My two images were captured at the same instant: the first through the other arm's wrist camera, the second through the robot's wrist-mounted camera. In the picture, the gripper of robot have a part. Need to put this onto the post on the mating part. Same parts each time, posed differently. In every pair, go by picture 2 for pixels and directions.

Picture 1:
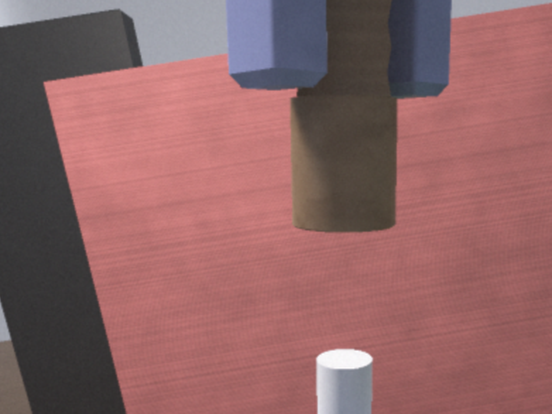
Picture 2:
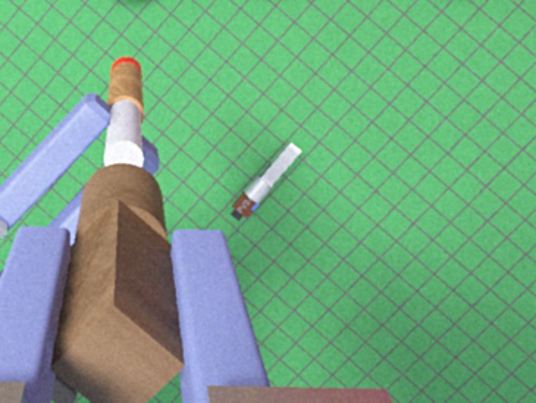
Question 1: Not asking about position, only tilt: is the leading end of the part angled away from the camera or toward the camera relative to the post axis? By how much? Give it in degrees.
0°
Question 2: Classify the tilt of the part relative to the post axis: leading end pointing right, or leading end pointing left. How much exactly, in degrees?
0°
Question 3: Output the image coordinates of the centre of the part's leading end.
x=122, y=200
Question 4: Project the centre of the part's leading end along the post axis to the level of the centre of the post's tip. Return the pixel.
x=123, y=159
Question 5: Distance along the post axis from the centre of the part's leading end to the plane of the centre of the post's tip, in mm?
23.4 mm

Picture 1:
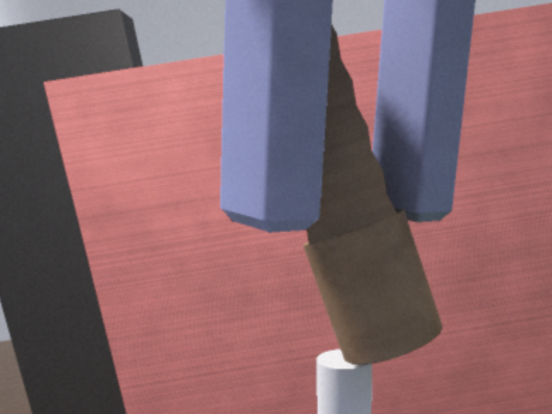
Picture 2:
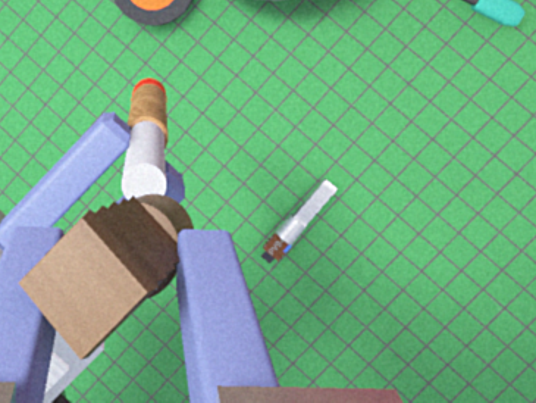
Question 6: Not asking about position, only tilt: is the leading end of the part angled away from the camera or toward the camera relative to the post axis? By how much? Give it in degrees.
away, 16°
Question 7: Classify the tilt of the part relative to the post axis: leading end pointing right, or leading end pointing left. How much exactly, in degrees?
right, 11°
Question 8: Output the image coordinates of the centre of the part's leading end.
x=154, y=234
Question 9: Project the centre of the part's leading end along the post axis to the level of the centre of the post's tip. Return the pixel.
x=154, y=225
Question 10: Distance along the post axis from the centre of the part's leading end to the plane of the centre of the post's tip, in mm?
4.6 mm

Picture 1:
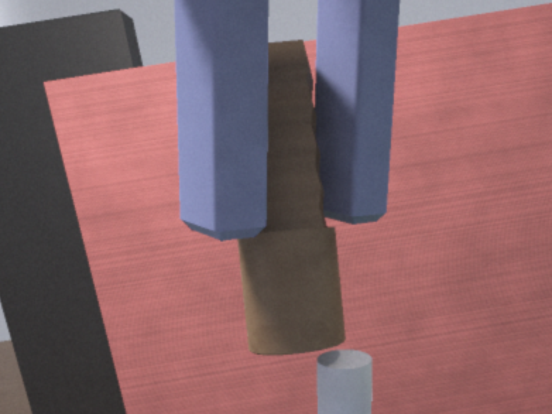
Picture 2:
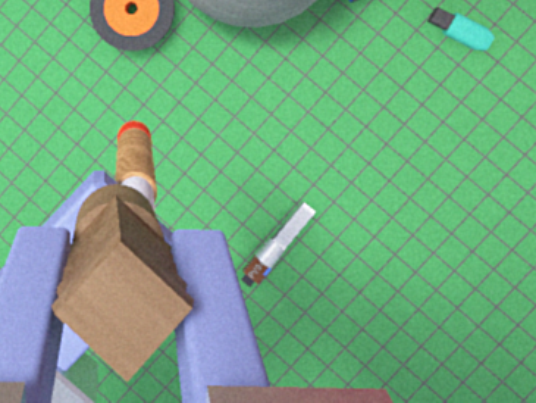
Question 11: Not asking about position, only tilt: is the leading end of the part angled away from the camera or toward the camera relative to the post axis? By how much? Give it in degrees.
away, 11°
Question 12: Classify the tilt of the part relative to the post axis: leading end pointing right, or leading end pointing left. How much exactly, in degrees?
left, 2°
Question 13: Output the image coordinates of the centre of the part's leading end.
x=116, y=224
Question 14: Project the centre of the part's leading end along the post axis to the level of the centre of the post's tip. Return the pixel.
x=116, y=221
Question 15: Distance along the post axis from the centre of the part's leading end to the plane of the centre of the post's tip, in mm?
1.7 mm

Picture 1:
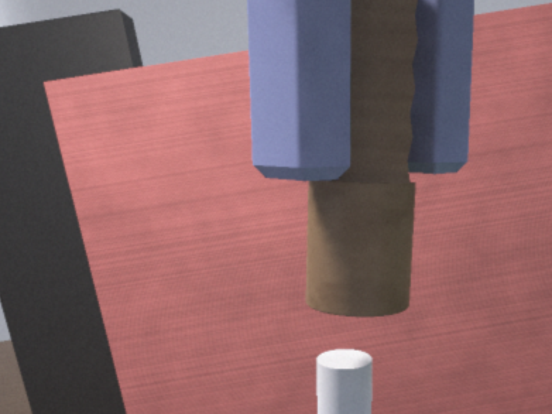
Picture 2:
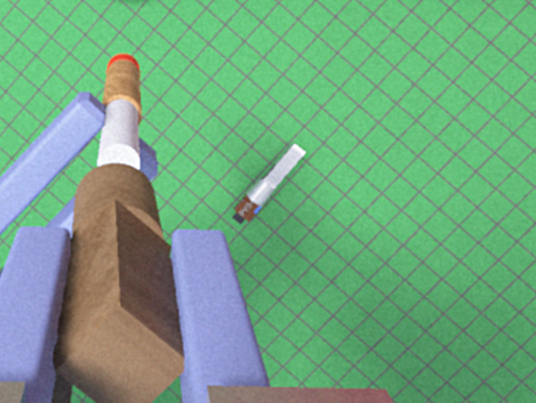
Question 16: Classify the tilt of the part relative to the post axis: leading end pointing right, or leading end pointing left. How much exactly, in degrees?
left, 3°
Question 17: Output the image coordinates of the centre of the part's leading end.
x=115, y=200
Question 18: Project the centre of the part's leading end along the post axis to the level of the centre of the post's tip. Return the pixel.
x=116, y=179
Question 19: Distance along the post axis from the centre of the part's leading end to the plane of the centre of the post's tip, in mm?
10.7 mm
